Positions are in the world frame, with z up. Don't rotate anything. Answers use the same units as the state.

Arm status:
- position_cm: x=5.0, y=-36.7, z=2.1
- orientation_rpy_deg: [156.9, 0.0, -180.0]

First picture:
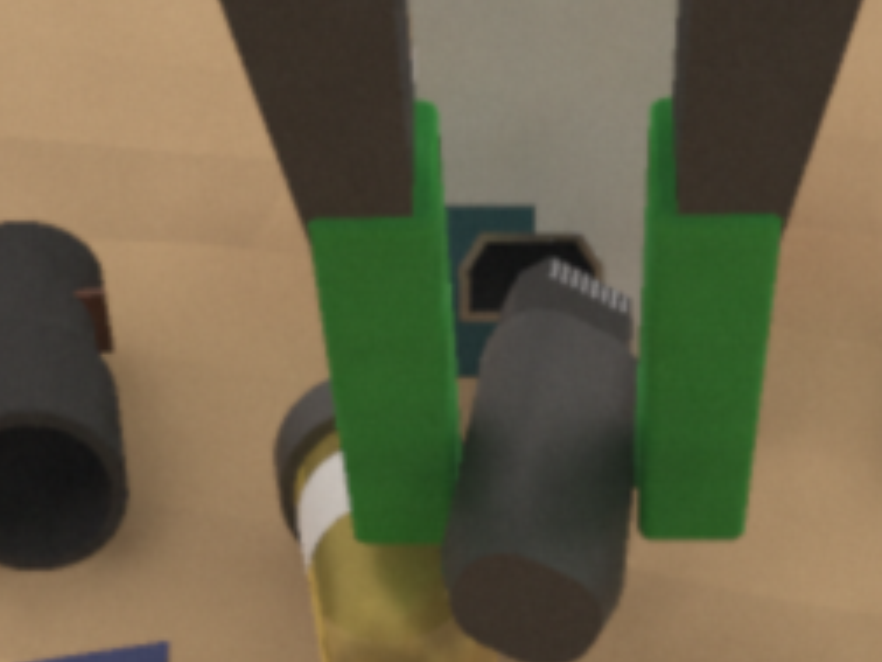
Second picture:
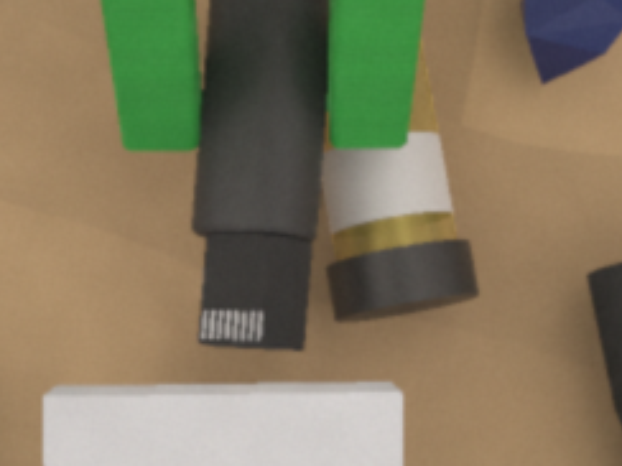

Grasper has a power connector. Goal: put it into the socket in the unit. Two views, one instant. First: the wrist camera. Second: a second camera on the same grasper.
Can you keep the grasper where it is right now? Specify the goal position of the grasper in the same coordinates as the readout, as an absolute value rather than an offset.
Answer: x=5.0, y=-36.7, z=2.1
